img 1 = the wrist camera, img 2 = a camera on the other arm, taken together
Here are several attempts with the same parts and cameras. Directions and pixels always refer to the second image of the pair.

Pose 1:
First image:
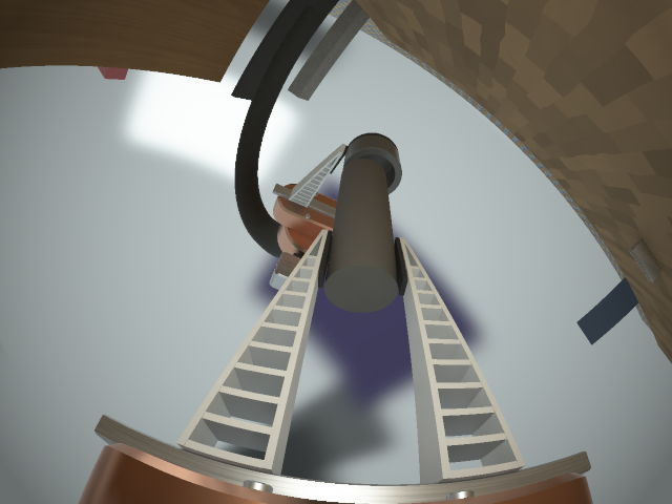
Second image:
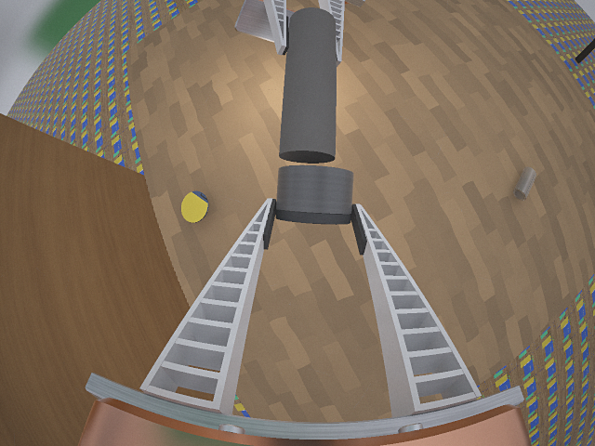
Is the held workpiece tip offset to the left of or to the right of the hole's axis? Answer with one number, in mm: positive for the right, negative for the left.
-5.1

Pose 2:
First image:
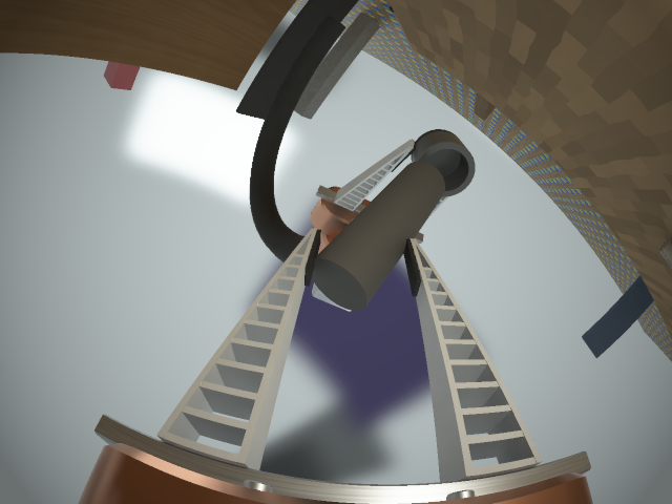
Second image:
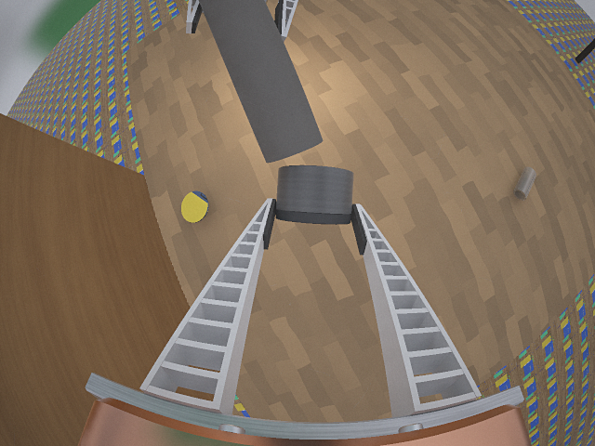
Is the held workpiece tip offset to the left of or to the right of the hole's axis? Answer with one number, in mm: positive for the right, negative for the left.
-11.4
